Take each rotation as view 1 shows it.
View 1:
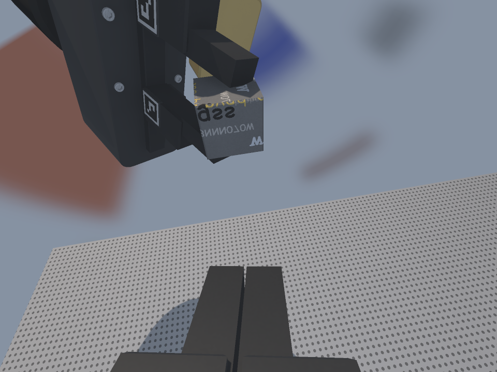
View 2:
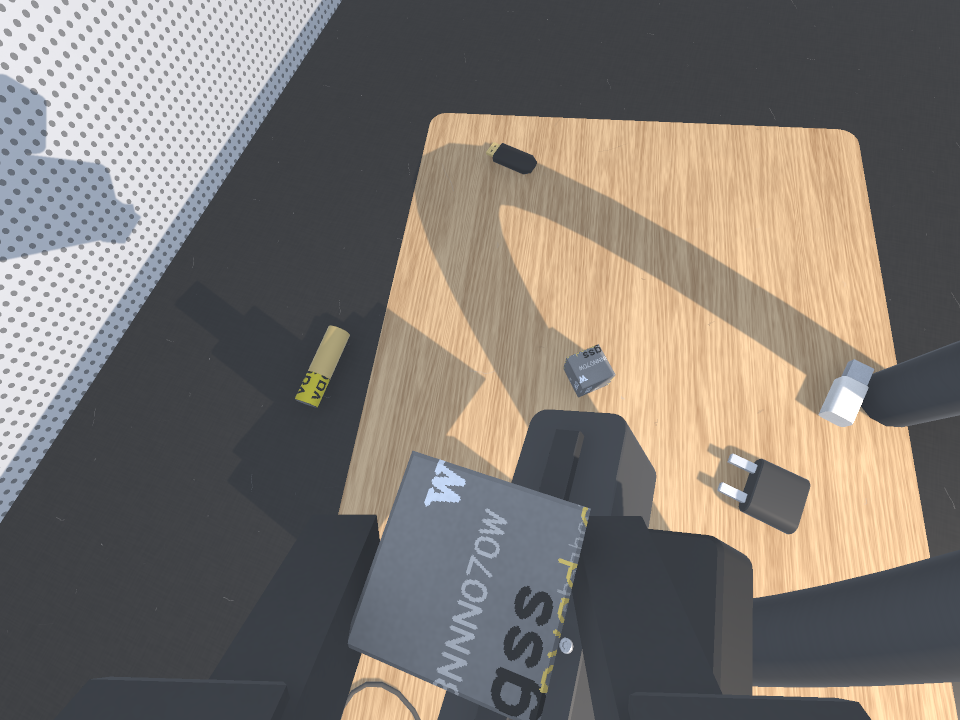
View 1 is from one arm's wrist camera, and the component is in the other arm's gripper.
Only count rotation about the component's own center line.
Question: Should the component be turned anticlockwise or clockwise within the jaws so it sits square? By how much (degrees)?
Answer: clockwise, 18 degrees
